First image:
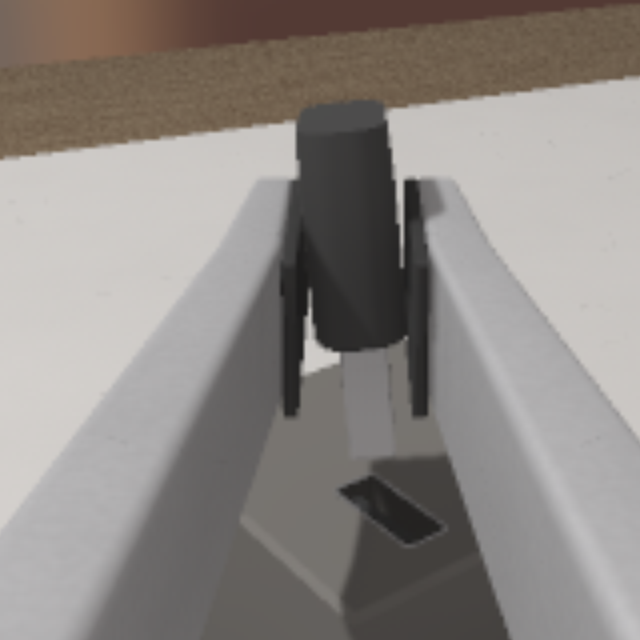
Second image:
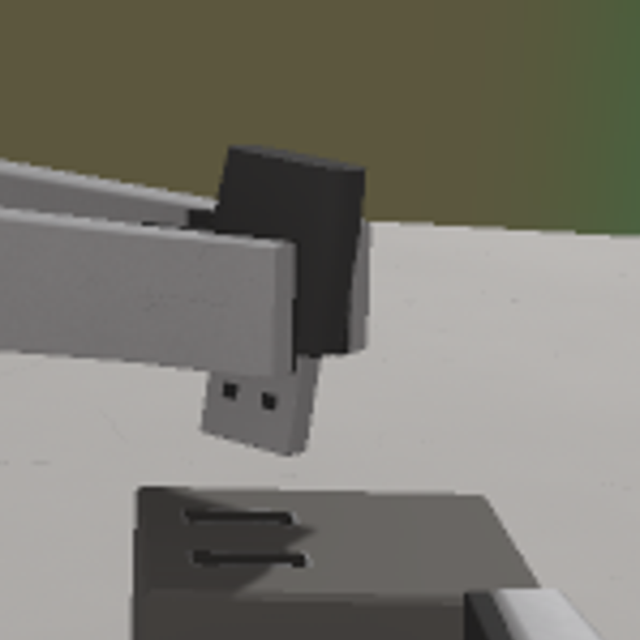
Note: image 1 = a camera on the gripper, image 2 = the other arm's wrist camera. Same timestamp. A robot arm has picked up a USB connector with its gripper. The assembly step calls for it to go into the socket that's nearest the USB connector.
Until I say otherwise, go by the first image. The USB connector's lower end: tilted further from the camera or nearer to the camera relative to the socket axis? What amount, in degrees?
nearer, 4 degrees
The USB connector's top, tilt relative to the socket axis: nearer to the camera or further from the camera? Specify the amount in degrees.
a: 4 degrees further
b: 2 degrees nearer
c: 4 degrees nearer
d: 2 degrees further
a
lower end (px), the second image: x=252, y=442
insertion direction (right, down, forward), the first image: [0.02, 0.97, 0.24]
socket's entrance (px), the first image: x=389, y=509
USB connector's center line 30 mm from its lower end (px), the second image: x=292, y=185
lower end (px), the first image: x=372, y=432
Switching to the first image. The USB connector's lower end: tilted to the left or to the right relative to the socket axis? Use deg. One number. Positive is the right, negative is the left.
5
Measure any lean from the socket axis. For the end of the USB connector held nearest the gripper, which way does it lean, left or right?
left
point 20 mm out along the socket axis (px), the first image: x=387, y=332
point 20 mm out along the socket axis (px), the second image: x=247, y=348
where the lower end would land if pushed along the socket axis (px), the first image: x=373, y=507
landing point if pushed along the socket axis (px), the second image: x=249, y=515
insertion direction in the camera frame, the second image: [-0.03, 0.97, 0.24]
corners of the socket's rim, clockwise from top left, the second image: x=184, y=510, x=291, y=512, x=295, y=524, x=186, y=522
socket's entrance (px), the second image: x=239, y=517
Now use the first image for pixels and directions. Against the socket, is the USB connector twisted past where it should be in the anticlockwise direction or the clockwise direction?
clockwise
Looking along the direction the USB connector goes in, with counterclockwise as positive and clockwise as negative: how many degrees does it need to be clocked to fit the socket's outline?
36°
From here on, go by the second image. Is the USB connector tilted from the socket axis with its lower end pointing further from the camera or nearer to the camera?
nearer
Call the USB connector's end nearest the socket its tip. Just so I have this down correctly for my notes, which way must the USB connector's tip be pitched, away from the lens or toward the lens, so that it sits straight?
Away
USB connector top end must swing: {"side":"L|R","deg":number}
{"side":"L","deg":6}
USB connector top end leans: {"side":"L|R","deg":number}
{"side":"R","deg":6}
